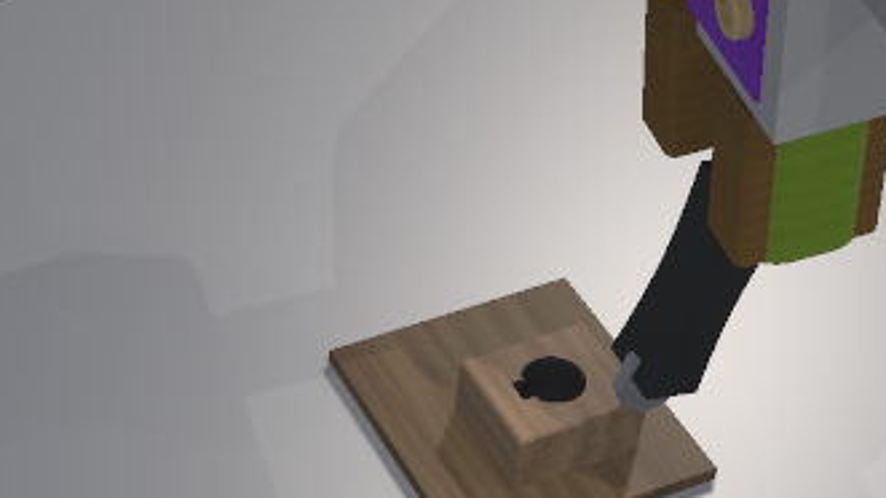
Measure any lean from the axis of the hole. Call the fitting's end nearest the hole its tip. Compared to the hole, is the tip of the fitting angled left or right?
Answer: Left.
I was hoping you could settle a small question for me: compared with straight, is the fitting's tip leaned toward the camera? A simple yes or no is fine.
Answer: Yes
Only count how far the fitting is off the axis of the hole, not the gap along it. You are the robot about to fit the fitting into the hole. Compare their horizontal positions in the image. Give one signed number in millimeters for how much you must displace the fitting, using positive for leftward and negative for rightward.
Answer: +11 mm
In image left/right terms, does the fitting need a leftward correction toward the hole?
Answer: Yes
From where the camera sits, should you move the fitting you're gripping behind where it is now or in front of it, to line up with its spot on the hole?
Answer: Behind
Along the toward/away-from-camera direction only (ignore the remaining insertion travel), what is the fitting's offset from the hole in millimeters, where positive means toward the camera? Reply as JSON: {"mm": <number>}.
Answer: {"mm": 2}
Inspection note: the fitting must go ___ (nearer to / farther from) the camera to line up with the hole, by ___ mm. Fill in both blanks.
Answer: Farther from, 2 mm
